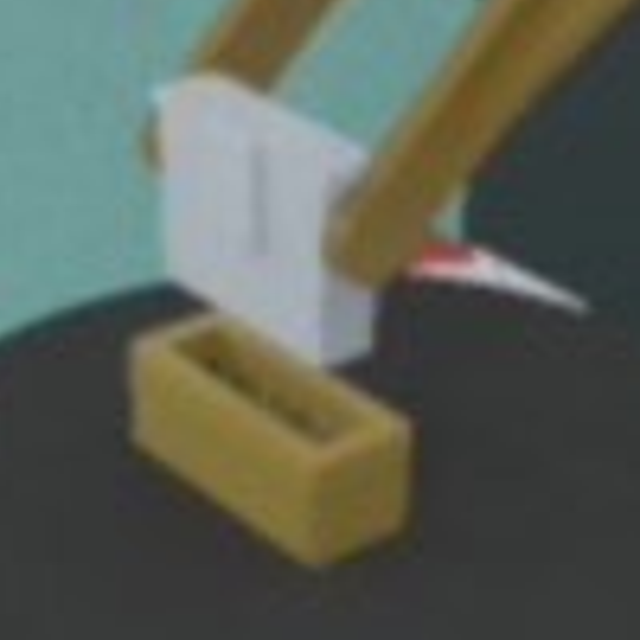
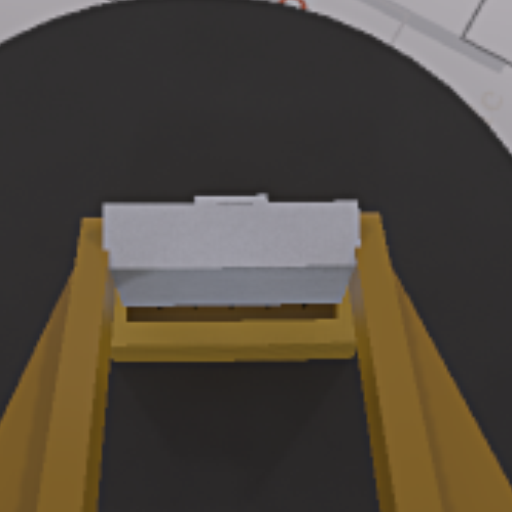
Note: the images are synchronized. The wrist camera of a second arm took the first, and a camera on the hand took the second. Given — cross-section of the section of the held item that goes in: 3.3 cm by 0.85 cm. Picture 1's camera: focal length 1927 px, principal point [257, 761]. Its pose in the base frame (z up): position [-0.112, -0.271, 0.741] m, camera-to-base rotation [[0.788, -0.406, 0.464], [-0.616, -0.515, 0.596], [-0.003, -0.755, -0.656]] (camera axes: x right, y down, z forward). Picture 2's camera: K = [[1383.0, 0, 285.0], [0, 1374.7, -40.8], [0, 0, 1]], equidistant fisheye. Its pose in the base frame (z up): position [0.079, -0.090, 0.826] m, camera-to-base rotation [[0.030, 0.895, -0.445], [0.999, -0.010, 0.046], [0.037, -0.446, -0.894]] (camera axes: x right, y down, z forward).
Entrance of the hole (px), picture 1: [265, 382]
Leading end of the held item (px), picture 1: [265, 312]
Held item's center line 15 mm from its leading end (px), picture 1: [265, 204]
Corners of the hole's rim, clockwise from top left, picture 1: [165, 345], [217, 325], [372, 422], [318, 445]
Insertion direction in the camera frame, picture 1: [0.00, 0.76, 0.66]
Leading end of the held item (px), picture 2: [231, 278]
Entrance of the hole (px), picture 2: [231, 293]
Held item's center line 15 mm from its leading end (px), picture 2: [231, 254]
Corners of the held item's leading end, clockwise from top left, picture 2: [123, 252], [338, 249], [341, 303], [123, 306]
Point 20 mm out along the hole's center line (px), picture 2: [231, 263]
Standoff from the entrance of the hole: 10.5 mm
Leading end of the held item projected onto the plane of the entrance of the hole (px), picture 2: [231, 293]
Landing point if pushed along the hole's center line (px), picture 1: [265, 382]
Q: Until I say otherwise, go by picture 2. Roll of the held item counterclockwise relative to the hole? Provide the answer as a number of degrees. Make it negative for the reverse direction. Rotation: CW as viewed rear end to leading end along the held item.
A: 0
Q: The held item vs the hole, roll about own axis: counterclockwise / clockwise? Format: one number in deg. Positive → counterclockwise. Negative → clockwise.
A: 0
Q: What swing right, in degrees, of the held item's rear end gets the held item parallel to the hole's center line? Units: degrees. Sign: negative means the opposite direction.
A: 0
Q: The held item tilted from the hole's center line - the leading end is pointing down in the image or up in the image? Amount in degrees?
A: 0°
